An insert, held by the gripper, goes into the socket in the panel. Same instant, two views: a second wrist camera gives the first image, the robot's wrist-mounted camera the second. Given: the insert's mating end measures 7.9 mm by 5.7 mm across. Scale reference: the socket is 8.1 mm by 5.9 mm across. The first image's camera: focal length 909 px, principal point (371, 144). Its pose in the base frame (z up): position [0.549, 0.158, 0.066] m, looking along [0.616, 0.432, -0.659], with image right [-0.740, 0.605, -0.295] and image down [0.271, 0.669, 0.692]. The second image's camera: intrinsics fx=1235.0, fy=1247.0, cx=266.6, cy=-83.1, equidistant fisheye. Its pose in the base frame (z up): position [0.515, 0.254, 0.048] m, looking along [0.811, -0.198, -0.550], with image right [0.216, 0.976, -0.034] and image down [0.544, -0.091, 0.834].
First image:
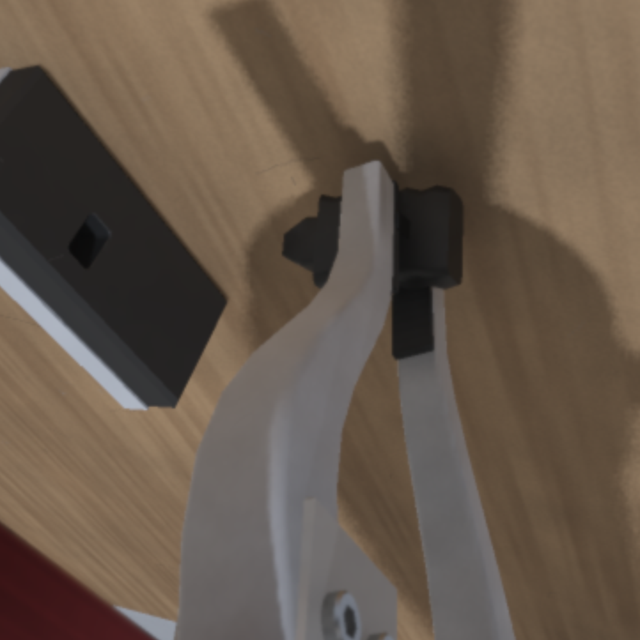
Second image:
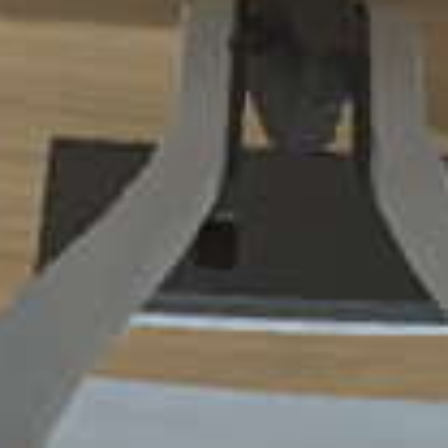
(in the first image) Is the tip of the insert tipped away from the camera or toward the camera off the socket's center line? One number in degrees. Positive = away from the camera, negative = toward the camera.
-8
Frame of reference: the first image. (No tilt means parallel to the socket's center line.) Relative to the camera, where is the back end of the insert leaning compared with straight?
Away from the camera
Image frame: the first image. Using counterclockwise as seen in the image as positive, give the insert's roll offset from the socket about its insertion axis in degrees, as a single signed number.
24
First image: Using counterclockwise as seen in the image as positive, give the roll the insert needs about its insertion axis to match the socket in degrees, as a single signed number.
-24
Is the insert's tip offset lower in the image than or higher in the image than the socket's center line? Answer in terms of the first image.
Lower
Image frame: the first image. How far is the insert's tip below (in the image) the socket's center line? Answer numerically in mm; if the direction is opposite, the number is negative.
+2.6
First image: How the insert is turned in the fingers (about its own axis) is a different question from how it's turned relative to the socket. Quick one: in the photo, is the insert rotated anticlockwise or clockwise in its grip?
It's rotated anticlockwise in its grip.
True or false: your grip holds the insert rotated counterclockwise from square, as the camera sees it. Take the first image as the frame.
True
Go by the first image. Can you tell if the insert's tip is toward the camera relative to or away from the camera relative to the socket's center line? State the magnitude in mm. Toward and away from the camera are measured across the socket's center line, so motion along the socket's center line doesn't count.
7.6 mm away
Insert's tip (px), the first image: (286, 246)
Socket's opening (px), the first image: (90, 241)
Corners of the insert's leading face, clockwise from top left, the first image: (284, 232), (291, 237), (289, 260), (281, 255)
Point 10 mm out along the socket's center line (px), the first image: (134, 238)
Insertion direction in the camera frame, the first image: [-0.87, 0.10, 0.49]
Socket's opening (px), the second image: (216, 240)
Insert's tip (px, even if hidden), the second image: (276, 128)
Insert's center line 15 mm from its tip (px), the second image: (296, 63)
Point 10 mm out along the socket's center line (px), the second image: (216, 218)
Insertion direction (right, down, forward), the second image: [-0.03, 0.55, 0.83]
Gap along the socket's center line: 35.1 mm
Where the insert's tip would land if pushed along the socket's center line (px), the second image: (267, 222)
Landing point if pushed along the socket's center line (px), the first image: (123, 254)
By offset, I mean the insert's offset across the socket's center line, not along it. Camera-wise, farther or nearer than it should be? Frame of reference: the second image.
Farther
